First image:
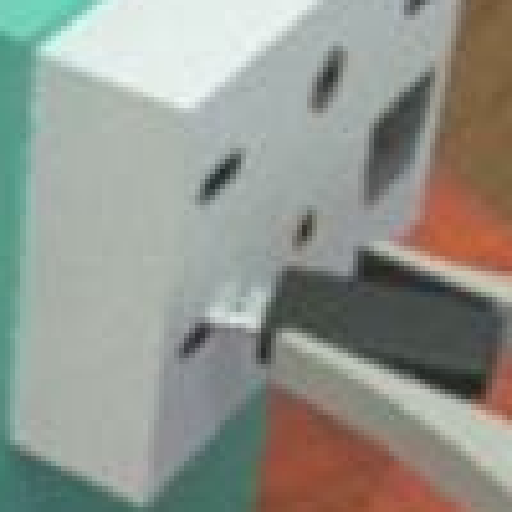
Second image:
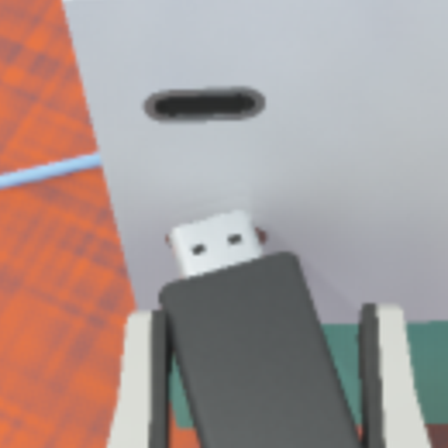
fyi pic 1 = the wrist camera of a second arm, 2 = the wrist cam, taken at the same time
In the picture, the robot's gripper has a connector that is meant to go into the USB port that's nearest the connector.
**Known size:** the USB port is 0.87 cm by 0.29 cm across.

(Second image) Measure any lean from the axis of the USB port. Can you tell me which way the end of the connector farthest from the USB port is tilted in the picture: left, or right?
Right
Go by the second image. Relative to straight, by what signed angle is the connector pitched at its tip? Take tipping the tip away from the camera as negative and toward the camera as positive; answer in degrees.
-4°
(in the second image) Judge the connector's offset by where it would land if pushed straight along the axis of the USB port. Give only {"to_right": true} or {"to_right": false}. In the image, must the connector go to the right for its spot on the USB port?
{"to_right": true}
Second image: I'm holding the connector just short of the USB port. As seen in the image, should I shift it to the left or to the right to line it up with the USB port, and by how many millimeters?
To the right, 0.7 mm
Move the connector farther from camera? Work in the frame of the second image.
Yes
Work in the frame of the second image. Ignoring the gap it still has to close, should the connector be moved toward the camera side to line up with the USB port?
No
